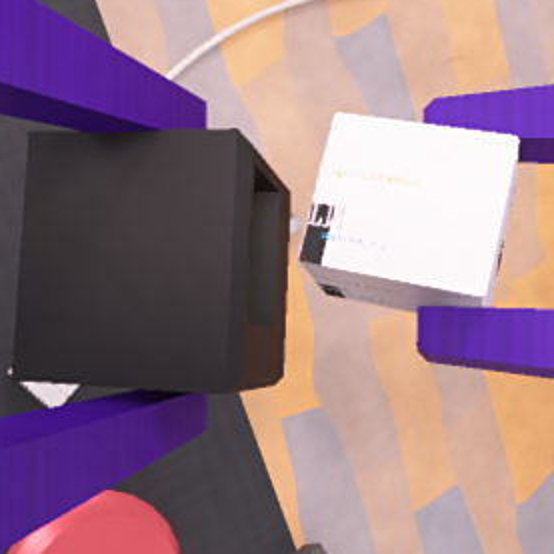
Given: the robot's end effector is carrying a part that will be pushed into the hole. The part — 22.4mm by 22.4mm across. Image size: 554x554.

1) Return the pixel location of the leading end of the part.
(328, 208)

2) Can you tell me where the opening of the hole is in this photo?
(265, 252)

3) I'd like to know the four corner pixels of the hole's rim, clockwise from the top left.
(254, 163), (280, 192), (274, 328), (247, 323)

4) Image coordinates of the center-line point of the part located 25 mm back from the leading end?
(496, 237)

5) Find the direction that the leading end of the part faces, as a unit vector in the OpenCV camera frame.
[-0.92, -0.19, 0.35]

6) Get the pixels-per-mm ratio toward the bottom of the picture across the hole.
6.4

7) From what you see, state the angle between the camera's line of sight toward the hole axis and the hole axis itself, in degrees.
80°

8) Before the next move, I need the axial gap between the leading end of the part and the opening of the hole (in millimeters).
9.6 mm

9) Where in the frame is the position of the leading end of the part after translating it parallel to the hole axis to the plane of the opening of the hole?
(266, 208)

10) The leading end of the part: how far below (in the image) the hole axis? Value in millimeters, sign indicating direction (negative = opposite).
-6.8

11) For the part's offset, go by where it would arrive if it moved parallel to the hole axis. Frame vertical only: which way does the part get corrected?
Toward the bottom

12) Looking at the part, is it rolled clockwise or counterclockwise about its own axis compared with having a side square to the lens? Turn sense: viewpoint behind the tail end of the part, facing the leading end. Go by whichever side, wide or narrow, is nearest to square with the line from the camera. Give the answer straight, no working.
Clockwise

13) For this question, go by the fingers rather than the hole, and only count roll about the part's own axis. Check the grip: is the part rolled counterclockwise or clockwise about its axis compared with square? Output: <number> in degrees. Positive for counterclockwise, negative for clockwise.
0

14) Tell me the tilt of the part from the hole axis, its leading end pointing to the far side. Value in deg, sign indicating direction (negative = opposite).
7

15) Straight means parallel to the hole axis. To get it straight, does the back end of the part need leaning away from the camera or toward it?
Away from the camera

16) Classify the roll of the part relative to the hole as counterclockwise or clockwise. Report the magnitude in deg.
Clockwise, 8°

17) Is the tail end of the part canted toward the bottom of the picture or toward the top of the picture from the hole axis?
Down
